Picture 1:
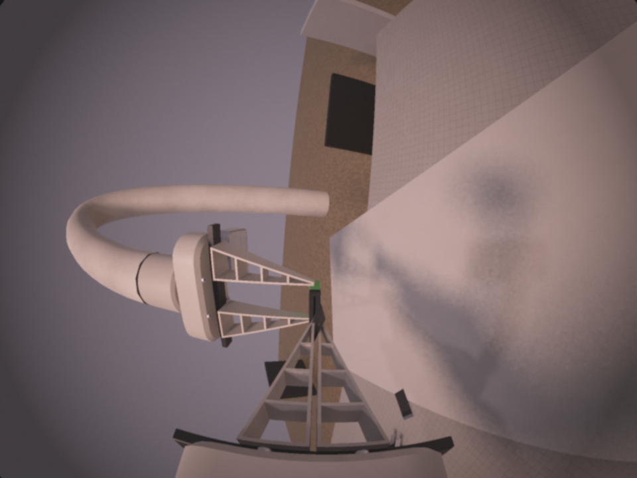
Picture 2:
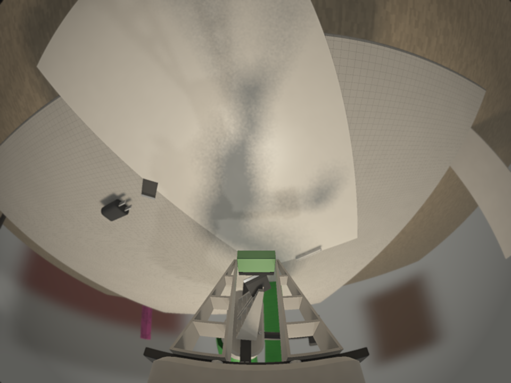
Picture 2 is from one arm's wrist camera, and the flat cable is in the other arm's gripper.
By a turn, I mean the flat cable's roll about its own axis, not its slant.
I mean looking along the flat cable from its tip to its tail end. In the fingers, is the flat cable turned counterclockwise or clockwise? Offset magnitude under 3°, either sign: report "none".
counterclockwise

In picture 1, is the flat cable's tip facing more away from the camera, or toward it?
away

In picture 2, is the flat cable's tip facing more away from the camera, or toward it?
toward

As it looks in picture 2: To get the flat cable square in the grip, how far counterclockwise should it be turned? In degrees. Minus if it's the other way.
-23
